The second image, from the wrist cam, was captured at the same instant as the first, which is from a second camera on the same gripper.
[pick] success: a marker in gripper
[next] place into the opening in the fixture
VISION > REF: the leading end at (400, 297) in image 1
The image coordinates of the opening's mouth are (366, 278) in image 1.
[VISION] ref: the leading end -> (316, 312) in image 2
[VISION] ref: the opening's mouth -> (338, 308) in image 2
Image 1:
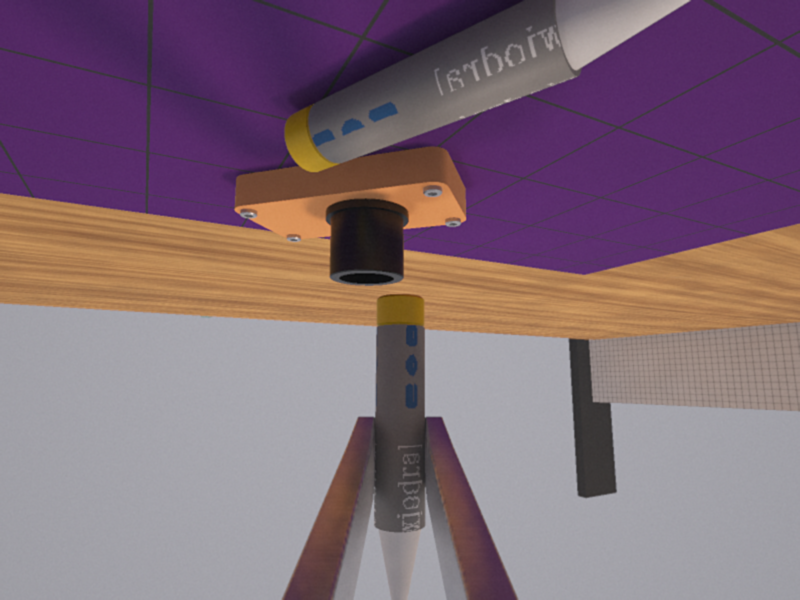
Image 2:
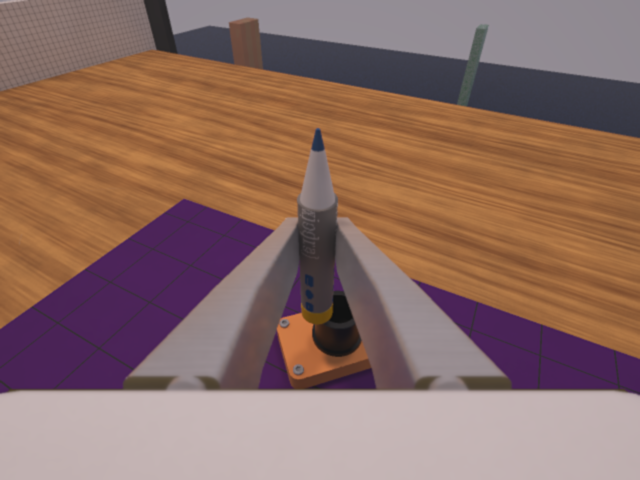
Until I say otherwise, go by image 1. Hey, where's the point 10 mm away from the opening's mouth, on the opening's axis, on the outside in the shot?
(366, 304)
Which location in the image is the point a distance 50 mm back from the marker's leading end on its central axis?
(400, 439)
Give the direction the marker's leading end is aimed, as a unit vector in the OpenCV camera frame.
[0.00, -0.99, 0.16]
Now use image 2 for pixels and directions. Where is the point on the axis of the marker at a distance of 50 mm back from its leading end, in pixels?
(317, 247)
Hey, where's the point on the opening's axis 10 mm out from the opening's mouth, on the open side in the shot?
(339, 297)
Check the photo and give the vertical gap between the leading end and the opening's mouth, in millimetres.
9.0 mm
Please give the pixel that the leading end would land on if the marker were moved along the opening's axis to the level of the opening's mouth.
(316, 322)
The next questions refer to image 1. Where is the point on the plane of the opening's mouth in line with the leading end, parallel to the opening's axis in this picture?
(400, 273)
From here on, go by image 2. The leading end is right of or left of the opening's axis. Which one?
left
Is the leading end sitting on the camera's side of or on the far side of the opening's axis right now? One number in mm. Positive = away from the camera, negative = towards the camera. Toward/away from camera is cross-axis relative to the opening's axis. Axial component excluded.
-10.4
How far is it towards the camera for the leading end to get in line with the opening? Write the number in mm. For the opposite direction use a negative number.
-10.4
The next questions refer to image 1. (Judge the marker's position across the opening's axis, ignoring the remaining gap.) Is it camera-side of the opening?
Yes.
